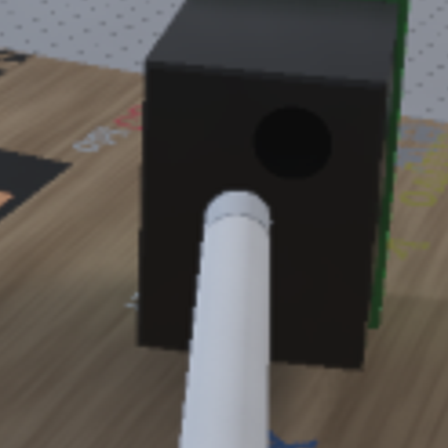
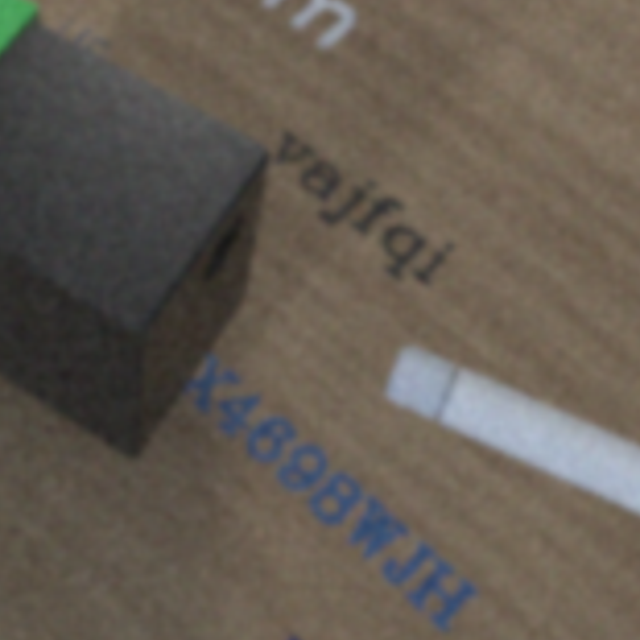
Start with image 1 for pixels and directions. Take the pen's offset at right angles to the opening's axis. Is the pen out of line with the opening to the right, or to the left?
left
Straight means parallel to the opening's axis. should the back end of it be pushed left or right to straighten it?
left
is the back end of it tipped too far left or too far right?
right
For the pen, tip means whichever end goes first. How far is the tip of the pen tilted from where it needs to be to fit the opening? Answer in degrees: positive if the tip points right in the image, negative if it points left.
-6.9°
